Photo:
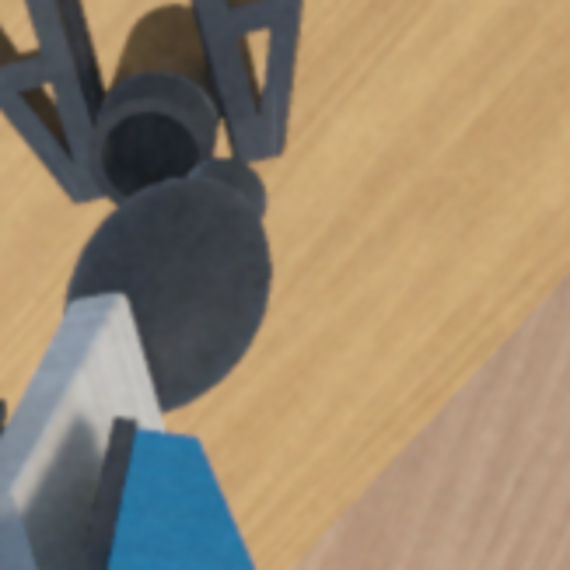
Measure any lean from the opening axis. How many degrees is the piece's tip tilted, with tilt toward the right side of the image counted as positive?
8°

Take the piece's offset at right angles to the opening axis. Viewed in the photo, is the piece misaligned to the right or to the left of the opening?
Right

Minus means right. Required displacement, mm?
8.9 mm

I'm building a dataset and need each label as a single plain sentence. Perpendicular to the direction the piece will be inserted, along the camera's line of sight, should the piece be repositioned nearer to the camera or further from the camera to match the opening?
It should be repositioned nearer to the camera.

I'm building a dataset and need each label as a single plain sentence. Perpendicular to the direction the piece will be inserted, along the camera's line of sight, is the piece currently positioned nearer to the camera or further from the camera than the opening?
It is positioned further from the camera.

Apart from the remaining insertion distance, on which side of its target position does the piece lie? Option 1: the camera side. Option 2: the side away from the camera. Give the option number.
2
